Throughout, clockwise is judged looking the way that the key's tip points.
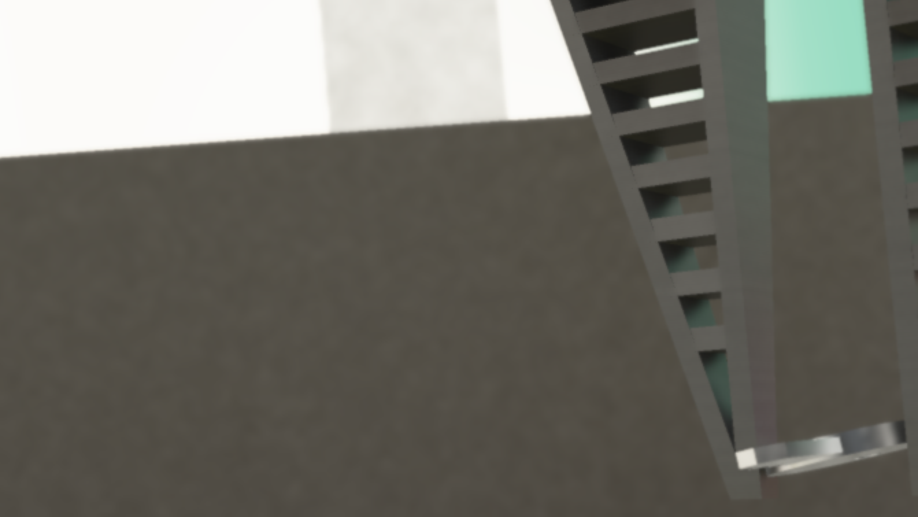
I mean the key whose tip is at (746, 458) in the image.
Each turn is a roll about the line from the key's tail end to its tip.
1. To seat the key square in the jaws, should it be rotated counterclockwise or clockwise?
counterclockwise

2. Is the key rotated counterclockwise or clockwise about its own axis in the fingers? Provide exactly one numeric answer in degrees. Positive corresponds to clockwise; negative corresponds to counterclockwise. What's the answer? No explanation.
10.5
